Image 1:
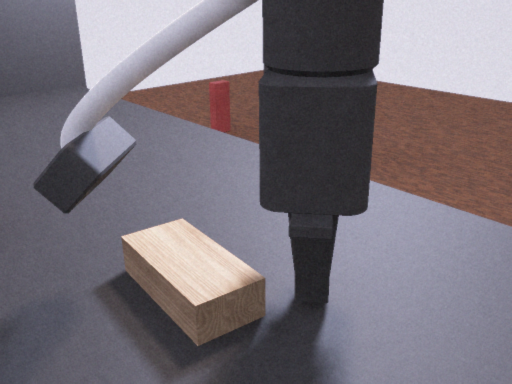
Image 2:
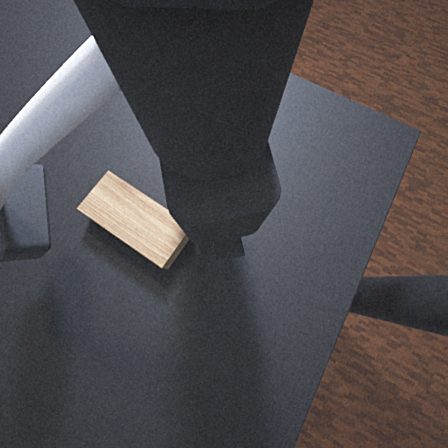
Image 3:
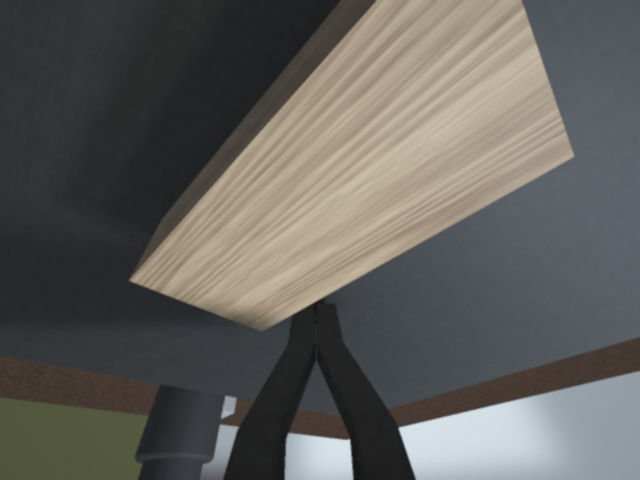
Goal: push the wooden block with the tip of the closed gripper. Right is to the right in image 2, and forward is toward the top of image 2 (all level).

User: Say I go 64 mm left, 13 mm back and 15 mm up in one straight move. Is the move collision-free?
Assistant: No.
